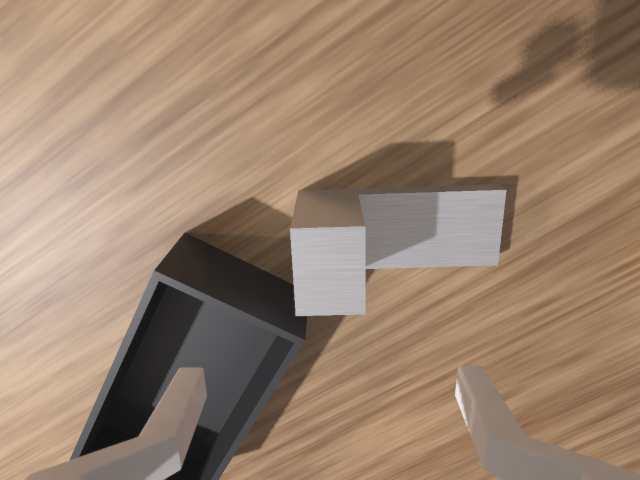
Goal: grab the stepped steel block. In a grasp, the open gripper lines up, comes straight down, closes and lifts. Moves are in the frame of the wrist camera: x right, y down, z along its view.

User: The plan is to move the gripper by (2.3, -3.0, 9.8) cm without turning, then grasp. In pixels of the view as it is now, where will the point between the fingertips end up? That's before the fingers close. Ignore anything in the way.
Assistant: (373, 257)

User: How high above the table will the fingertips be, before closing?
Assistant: 4.0 cm

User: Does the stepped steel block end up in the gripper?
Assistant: No

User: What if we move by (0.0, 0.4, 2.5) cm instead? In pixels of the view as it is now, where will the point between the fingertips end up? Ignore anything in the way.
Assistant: (328, 369)

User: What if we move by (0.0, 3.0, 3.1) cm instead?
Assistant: (328, 441)

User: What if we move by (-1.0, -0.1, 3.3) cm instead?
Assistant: (298, 349)

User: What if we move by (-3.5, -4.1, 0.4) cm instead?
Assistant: (203, 230)

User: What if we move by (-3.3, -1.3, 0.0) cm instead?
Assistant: (206, 332)

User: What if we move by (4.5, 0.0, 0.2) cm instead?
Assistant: (493, 379)
